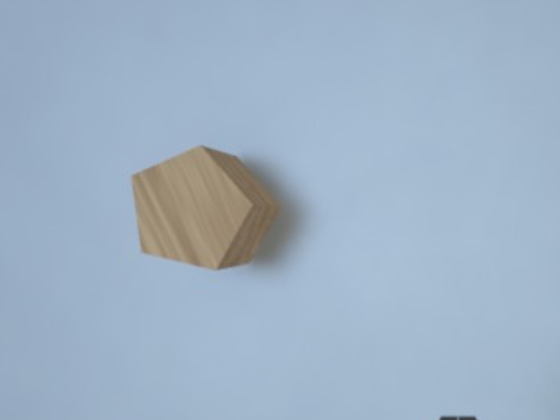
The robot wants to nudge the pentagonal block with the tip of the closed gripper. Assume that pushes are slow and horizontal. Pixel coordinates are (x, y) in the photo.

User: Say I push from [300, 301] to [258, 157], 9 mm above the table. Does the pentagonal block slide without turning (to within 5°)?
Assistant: No
